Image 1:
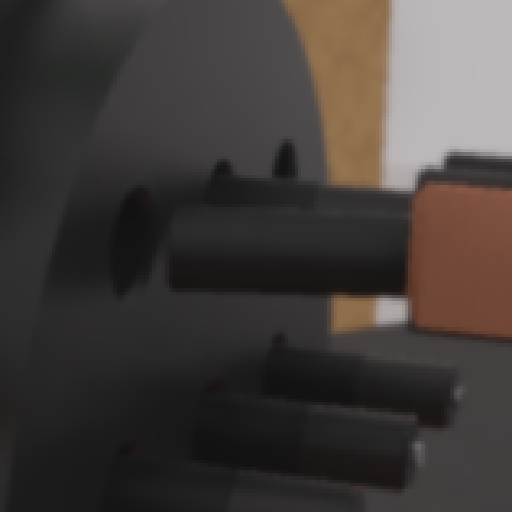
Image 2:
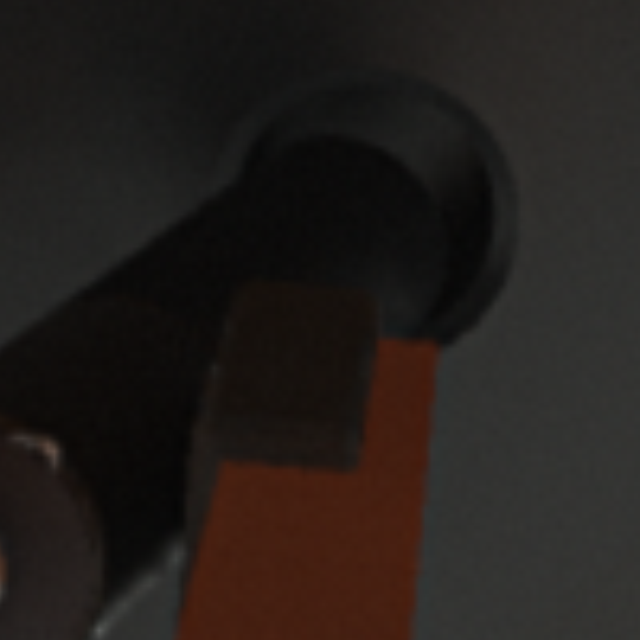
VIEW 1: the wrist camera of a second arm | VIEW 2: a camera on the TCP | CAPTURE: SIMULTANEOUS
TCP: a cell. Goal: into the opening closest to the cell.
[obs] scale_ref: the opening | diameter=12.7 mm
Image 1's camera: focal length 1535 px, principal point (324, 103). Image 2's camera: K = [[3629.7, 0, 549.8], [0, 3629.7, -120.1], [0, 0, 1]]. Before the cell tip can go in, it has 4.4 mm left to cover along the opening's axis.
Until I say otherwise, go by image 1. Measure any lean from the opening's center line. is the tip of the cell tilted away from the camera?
no
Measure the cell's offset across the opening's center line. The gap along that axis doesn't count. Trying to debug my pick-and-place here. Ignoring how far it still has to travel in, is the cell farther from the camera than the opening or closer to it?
Farther
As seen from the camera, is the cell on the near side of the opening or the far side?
far
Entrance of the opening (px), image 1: (134, 245)
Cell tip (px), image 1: (170, 247)
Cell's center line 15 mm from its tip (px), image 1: (292, 252)
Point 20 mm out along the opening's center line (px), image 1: (289, 260)
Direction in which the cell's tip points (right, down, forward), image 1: [-1.00, -0.04, 0.00]
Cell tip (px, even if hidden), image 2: (340, 243)
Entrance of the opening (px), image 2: (362, 220)
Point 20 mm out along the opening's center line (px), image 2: (348, 345)
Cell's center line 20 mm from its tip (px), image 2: (196, 363)
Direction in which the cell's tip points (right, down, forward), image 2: [0.24, -0.15, 0.96]
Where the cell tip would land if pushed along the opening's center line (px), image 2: (343, 218)
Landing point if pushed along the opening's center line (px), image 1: (137, 244)
